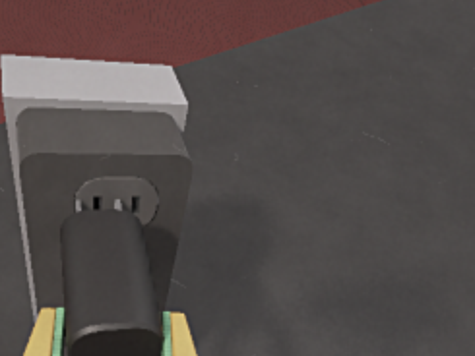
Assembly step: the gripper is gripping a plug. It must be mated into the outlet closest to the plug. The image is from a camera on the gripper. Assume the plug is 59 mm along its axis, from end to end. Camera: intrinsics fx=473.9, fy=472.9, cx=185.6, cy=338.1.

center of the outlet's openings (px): (117, 206)
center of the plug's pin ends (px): (97, 206)
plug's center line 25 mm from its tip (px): (104, 261)
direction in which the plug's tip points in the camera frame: [-0.19, -0.81, 0.56]
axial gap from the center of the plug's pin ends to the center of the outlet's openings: 0 mm
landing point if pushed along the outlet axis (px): (97, 205)
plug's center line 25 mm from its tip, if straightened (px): (108, 261)
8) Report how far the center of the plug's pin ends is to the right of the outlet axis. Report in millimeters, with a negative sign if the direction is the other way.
-6
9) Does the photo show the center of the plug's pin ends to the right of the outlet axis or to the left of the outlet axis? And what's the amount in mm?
6 mm left
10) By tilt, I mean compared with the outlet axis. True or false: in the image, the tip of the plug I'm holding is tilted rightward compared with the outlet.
True
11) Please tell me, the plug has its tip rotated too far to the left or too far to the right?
Too far to the right.
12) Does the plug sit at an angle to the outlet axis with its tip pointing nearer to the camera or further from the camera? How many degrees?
0°
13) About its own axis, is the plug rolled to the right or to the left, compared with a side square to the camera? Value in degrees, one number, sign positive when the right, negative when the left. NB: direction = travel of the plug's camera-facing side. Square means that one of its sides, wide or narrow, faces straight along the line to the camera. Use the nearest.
5
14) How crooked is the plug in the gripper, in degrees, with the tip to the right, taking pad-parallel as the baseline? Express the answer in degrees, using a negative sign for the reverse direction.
-7
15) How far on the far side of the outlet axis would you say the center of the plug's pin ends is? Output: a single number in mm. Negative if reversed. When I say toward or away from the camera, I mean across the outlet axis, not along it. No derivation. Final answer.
-2
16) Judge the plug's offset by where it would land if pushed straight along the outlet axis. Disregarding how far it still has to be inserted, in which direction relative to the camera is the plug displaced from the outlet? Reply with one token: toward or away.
toward
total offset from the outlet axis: 6 mm
